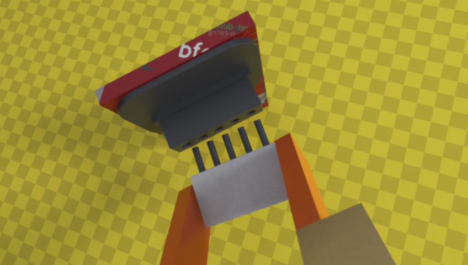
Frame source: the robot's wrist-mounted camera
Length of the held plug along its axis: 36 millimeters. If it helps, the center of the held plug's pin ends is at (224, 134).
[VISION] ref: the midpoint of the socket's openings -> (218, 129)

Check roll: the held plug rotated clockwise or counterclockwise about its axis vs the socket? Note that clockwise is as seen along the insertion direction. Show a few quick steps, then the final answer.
Across its leading end, its midline runs from (192, 149) to (260, 119)
Matched to the socket, that would run from (189, 148) to (261, 120)
So it's rolled about 12° counterclockwise
Answer: Counterclockwise

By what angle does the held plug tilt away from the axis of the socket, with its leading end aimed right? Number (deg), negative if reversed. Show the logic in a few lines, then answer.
Leading end at (224, 134)
30 mm back along its center line: (247, 199)
If it were straight, that would be at (254, 196)
The difference has a component of 7.1 px left
At about 2.35 px/mm, that's 7.1 / 2.35 = 3.0 mm
Its back end leans asin(3.0 / 30) = 6° that way, so its leading end points right
Answer: 6

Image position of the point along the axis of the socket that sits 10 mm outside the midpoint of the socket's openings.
(227, 149)

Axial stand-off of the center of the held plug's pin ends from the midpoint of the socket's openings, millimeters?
2.9 mm

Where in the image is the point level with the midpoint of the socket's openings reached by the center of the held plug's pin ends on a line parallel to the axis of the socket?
(222, 129)

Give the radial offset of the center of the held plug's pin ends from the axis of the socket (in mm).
2.8 mm
